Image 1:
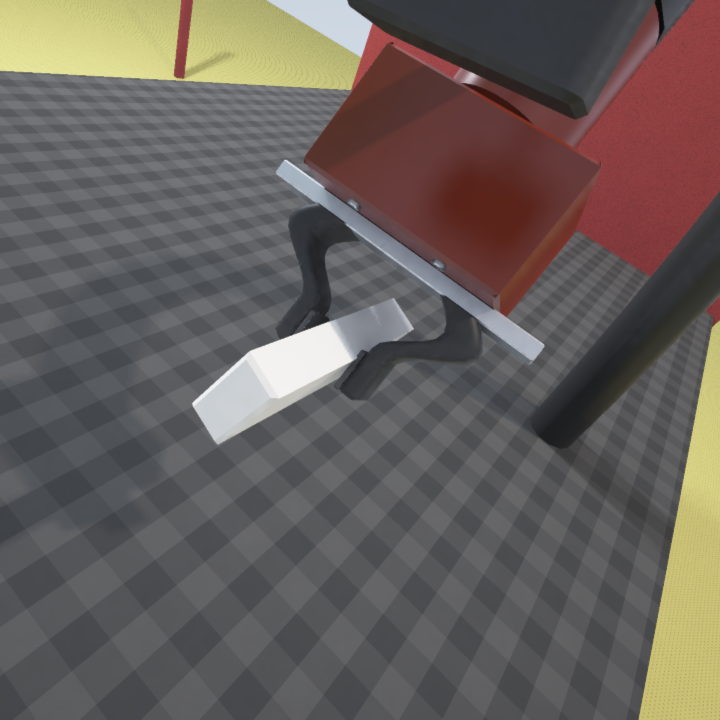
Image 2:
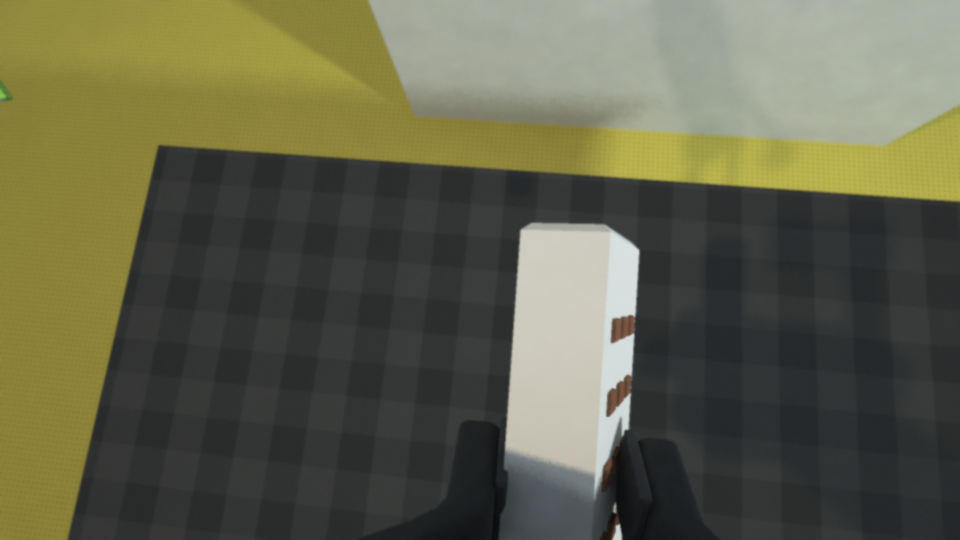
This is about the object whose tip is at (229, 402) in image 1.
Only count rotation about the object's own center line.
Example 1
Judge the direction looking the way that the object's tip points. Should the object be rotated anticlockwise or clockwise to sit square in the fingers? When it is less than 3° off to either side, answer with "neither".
Clockwise
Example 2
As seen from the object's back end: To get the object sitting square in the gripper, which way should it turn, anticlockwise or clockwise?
Clockwise
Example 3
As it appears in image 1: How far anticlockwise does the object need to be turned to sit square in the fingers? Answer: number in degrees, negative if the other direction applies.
+21.2
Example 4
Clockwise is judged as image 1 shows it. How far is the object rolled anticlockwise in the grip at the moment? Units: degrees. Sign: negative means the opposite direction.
-21.2
